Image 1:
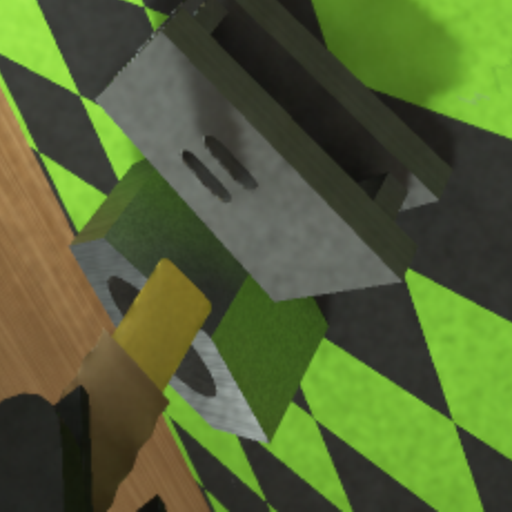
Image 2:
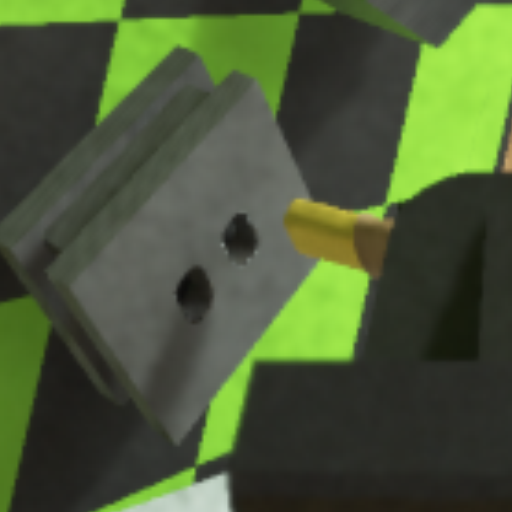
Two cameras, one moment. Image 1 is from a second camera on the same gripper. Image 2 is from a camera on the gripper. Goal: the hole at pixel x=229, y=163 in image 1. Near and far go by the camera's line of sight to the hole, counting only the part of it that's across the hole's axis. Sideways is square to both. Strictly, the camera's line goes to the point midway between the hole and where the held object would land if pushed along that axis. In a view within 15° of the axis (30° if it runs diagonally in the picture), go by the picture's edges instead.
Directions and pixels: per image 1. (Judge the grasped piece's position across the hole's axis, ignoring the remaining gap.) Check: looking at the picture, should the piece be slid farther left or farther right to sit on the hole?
Farther left
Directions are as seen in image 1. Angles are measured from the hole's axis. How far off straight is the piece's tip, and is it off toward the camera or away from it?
9°, toward the camera
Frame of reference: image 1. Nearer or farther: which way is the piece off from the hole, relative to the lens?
Farther
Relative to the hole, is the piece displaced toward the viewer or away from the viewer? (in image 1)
Away from the viewer
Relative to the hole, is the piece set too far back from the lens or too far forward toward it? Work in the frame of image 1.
Too far back from the lens, 12.7 mm.
